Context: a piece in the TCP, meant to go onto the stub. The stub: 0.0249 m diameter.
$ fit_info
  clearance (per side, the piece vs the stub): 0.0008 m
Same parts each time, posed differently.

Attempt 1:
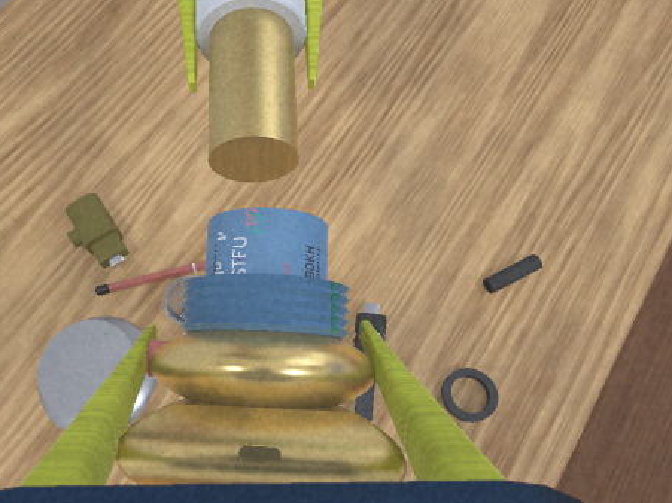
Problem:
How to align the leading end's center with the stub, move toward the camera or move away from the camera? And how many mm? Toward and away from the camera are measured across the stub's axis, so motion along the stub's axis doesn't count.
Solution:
away, 3.2 mm
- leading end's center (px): (267, 225)
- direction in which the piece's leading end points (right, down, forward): [0.04, -0.98, 0.18]
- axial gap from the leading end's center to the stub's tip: 20.4 mm

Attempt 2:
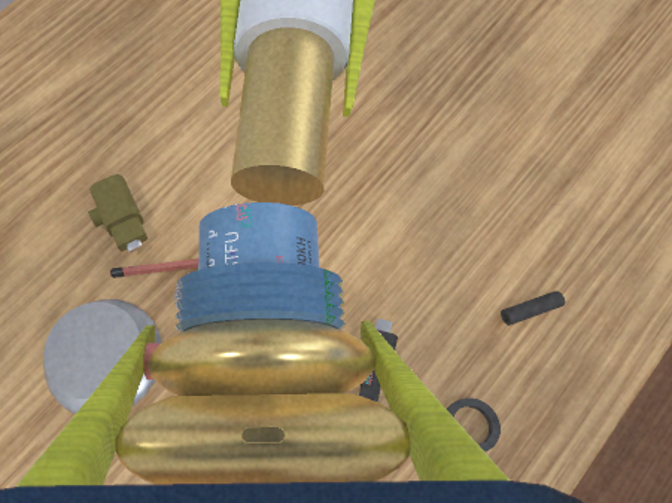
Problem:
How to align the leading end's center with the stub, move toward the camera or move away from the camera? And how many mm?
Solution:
toward, 0.3 mm
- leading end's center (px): (257, 225)
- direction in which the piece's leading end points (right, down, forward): [-0.01, -0.96, 0.27]
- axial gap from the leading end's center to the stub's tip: 11.4 mm

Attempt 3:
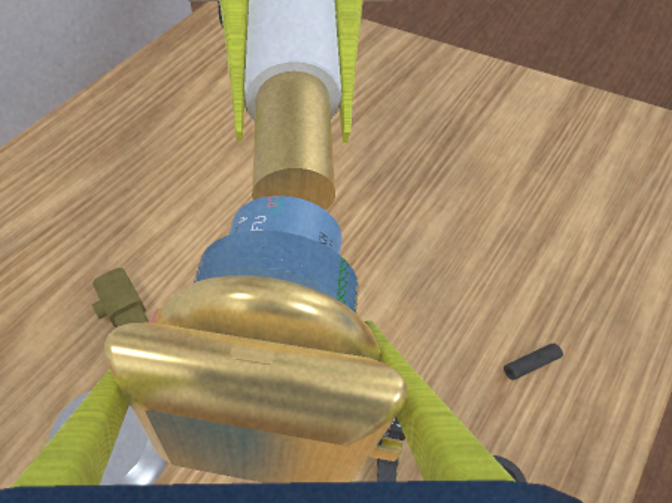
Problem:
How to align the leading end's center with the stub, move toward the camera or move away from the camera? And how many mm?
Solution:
away, 3.9 mm
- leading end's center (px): (286, 233)
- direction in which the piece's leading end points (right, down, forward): [0.18, -0.81, 0.55]
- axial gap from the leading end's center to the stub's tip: 16.3 mm

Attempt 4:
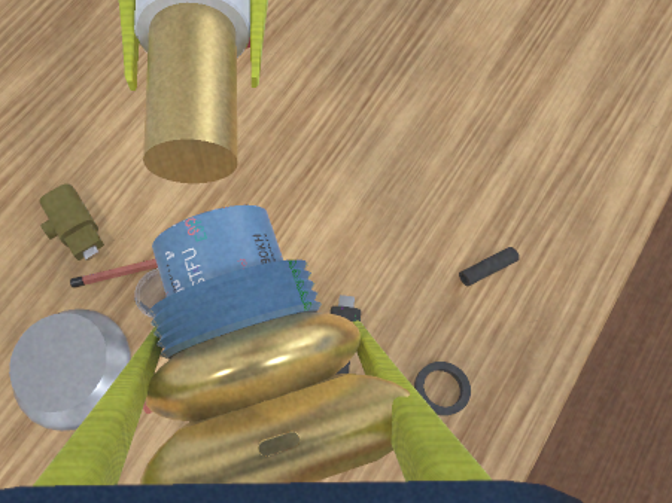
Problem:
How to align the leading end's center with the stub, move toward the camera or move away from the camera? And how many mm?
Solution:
toward, 0.1 mm
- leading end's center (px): (210, 230)
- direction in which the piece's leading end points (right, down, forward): [-0.30, -0.93, 0.19]
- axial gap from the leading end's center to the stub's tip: 18.9 mm
